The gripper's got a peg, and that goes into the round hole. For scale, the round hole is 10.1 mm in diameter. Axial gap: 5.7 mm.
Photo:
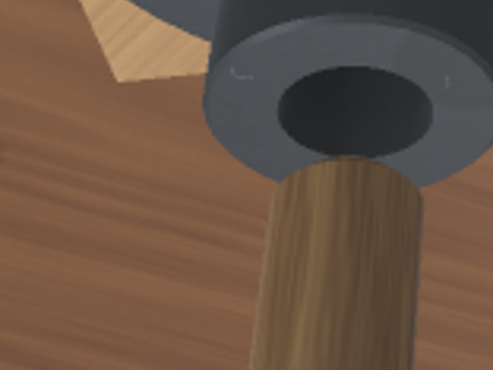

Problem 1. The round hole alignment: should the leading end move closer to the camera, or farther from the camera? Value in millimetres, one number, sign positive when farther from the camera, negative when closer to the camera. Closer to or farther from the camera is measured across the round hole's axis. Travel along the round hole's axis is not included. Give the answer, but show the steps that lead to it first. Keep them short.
Leading end at [349, 187], round hole at [355, 113]
Gap along the axis ≈ 5.7 mm
Pushed straight in, it lands at [356, 112]
Its miss has a component of 1.2 px closer to the camera
Scale that way ≈ 9.15 px/mm
Offset = 1.2 / 9.15 = 0.1 mm
Answer: 0.1
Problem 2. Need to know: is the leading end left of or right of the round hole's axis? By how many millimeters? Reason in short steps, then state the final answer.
Leading end at [349, 187], round hole at [355, 113]
Gap along the axis ≈ 5.7 mm
Pushed straight in, it lands at [356, 112]
Its miss has a component of 0.7 px right
Scale that way ≈ 15.46 px/mm
Offset = 0.7 / 15.46 = 0.0 mm
Answer: 0.0 mm
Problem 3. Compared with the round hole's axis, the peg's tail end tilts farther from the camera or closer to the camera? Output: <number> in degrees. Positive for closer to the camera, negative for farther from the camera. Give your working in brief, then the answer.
If it were straight, the peg would be seen about 56° from end-on
It's seen about 54° from end-on
Its tail end leans 56 - 54 = 2° closer to the camera, so its leading end points farther from the camera
Answer: 2
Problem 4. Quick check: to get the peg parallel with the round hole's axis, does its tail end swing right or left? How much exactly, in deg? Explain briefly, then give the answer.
Leading end at [349, 187]
10 mm back along its center line: [335, 328]
If it were straight, that would be at [336, 332]
The difference has a component of 0.9 px left
At about 17.02 px/mm, that's 0.9 / 17.02 = 0.1 mm
Its tail end leans asin(0.1 / 10) = 1° that way, so its leading end points right
Answer: right, 1°
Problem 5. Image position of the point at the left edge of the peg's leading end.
[297, 184]
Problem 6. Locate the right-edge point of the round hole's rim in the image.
[433, 117]
